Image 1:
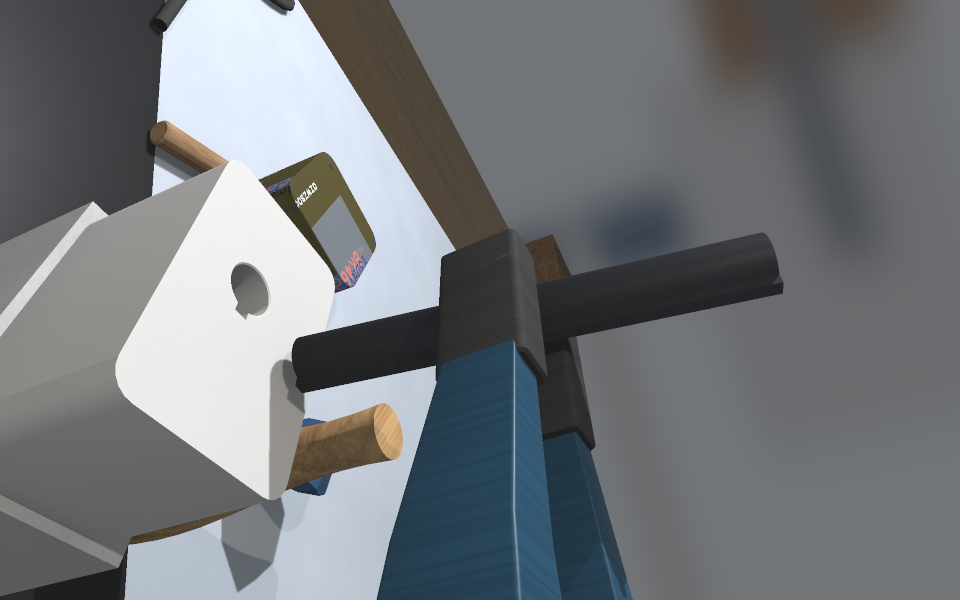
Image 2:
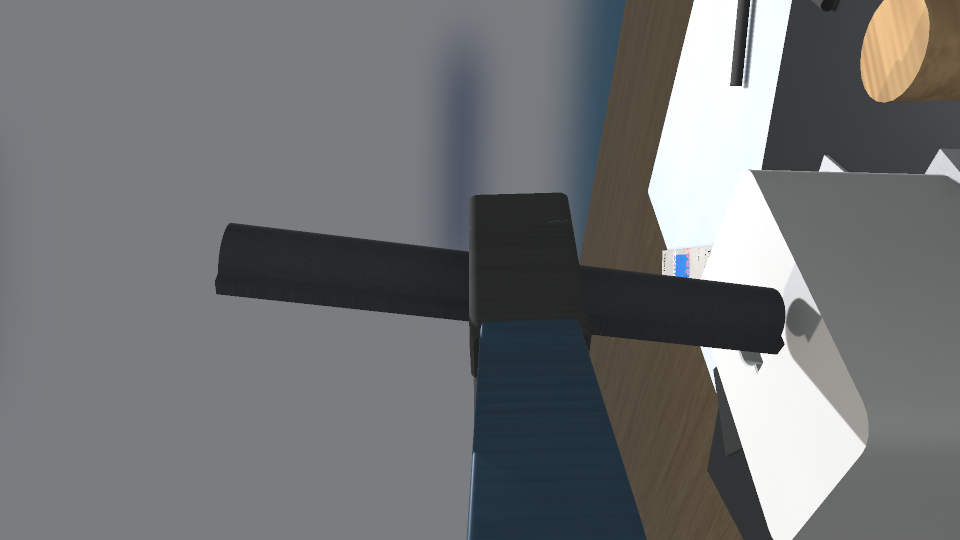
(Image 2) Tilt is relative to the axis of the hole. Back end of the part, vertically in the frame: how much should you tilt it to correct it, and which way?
5°, down
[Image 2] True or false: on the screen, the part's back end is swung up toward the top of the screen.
True
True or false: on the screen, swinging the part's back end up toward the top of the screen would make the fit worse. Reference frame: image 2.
True
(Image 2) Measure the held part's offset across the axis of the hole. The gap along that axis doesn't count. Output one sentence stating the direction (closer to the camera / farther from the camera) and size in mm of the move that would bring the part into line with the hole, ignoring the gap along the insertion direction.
Move it 17 mm farther from the camera.
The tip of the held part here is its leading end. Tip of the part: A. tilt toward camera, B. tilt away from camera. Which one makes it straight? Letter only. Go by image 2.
A
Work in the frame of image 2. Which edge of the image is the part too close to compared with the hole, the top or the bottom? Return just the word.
top
